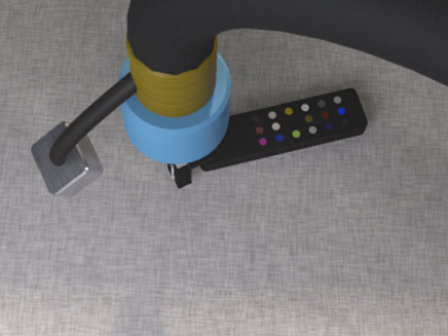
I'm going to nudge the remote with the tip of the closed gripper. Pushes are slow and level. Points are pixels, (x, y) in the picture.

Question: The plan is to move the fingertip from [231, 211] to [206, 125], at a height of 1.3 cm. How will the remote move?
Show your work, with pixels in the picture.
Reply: In the picture, it goes mostly up.
The center of mass is at [279, 129].
The push's line passes left of the center of mass.
Pushing up, left of the center of mass, turns it clockwise.
Answer: It slides, and turns clockwise by about 30° (seen from above).
